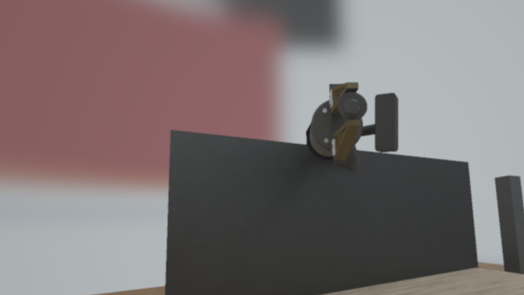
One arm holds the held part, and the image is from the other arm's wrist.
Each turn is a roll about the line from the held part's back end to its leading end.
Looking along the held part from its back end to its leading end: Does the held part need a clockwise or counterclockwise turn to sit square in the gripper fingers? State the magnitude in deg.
19 degrees clockwise
